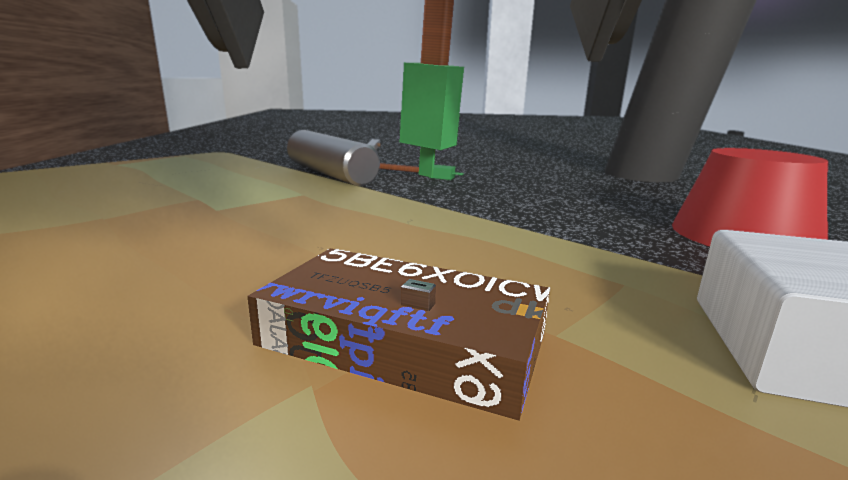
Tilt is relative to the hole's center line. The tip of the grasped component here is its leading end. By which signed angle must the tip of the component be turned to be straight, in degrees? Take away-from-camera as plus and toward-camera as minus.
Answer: -4°
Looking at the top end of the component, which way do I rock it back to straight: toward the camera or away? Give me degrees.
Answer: Away from the camera, 4°
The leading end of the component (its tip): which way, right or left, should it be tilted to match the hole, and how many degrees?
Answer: Right, 3°
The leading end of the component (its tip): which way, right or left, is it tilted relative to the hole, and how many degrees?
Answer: Left, 3°
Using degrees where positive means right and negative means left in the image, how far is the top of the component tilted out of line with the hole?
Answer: 3°
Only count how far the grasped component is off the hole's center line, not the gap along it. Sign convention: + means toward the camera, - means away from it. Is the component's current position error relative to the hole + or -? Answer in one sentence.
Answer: The error is -.
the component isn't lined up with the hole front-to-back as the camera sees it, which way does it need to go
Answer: forward, toward the camera
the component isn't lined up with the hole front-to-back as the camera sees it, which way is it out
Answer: back, away from the camera
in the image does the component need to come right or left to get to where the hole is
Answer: left
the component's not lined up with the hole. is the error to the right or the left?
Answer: to the right
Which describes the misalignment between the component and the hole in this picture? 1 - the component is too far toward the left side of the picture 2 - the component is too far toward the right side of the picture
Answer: 2
